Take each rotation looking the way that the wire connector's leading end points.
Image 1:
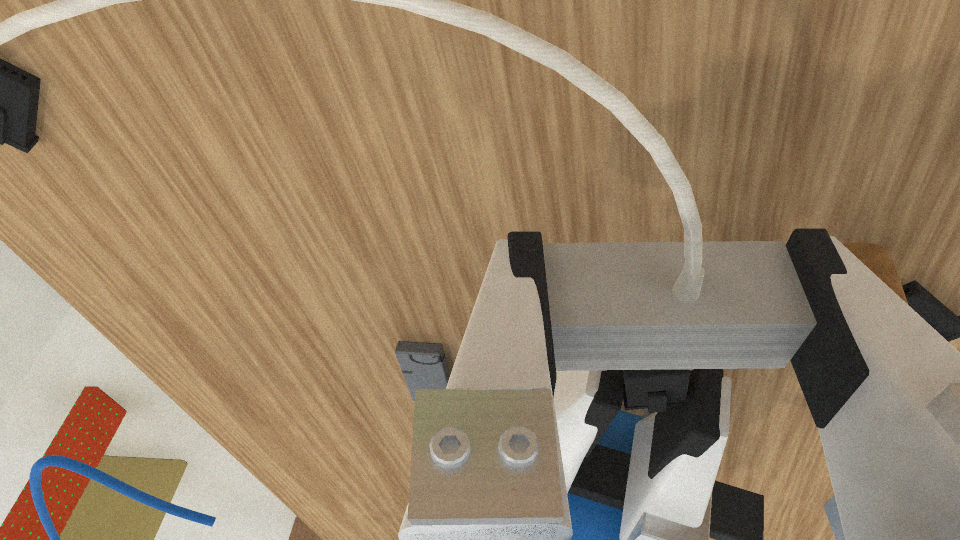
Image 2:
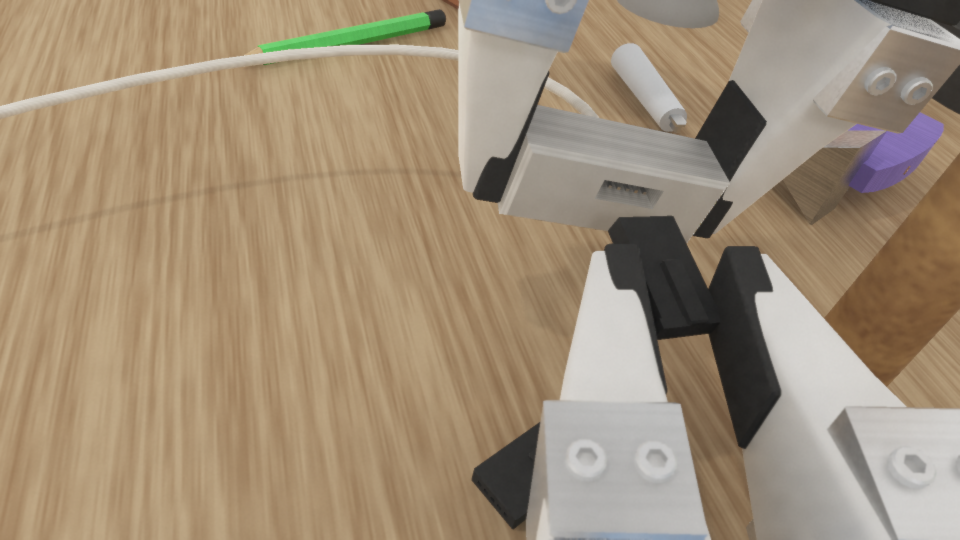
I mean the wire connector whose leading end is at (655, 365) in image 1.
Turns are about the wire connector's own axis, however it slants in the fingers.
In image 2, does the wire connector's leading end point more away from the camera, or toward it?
away
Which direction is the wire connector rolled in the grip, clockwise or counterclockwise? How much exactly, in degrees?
clockwise, 19°
